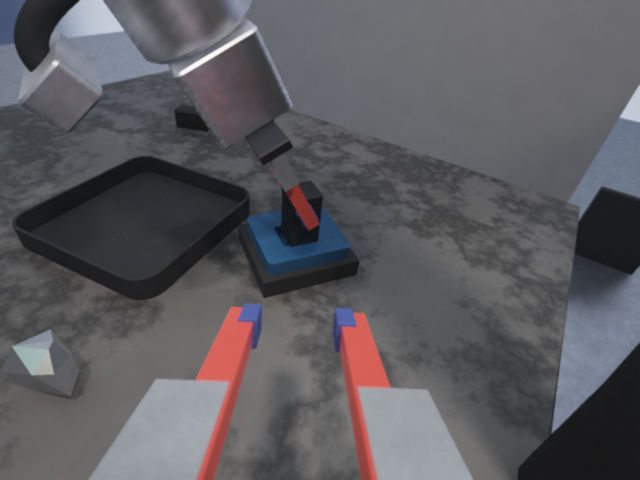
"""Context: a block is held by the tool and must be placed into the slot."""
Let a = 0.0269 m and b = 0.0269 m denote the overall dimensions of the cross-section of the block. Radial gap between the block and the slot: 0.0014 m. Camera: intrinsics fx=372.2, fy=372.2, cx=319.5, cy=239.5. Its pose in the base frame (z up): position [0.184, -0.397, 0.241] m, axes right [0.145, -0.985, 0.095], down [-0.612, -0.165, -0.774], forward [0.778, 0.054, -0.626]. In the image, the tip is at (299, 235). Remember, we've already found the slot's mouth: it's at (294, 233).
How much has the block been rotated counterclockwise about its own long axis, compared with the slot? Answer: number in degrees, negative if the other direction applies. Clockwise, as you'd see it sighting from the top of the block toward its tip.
0
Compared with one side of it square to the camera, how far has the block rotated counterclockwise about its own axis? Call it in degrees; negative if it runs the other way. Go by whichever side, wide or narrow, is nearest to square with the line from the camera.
24
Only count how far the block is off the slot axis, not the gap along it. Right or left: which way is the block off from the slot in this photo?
It's off to the right.
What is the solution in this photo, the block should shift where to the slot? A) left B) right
A
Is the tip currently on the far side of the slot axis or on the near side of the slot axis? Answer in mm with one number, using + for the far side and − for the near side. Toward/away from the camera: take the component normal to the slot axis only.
-2
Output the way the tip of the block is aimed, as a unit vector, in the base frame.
[0.00, -0.01, -1.00]
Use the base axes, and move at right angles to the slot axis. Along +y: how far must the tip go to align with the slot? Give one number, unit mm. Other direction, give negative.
5
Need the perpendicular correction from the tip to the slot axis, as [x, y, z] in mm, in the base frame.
[1.2, 4.9, 0.0]
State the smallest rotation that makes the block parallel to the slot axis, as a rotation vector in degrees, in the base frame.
[0, 0, 0]
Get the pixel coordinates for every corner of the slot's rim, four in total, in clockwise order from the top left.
(273, 227), (303, 221), (315, 240), (284, 247)
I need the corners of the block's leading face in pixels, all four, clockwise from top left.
(280, 229), (307, 224), (318, 241), (290, 247)
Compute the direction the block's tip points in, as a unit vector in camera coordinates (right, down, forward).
[-0.09, 0.77, 0.63]
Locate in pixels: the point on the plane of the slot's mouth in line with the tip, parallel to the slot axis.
(299, 235)
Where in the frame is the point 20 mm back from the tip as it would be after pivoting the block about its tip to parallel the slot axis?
(300, 217)
